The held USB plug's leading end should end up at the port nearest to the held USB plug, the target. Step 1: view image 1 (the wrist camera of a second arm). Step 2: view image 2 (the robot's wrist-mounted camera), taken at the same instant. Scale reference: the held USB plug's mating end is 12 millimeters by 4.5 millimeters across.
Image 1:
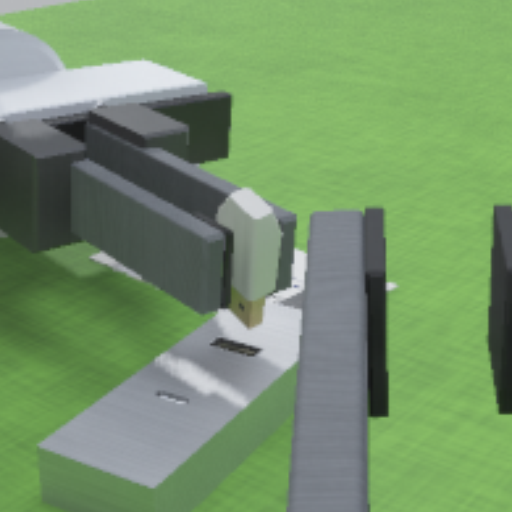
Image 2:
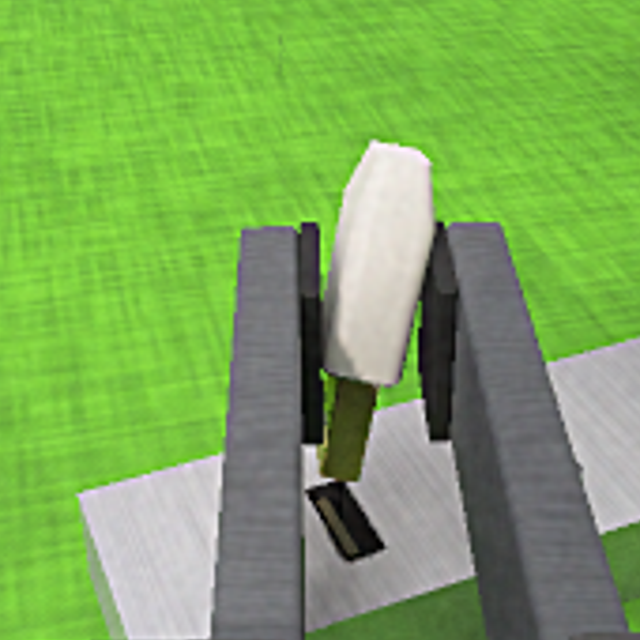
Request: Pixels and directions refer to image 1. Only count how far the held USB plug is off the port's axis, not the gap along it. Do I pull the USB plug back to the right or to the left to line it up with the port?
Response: left

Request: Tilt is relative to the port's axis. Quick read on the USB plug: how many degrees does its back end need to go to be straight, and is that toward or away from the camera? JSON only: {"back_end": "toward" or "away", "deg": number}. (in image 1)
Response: {"back_end": "away", "deg": 21}

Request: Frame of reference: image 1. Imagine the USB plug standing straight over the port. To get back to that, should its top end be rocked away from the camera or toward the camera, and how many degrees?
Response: Away from the camera, 21 degrees.

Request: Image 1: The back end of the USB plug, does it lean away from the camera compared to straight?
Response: No

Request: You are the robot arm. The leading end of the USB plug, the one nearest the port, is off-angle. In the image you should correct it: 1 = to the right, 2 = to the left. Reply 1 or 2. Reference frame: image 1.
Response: 1

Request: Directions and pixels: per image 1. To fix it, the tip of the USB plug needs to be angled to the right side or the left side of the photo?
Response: It needs to be angled to the right side.

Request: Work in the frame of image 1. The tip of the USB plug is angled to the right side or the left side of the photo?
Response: It is angled to the left side.

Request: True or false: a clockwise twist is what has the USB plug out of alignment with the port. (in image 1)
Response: True

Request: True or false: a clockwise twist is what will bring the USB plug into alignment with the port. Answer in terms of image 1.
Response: False
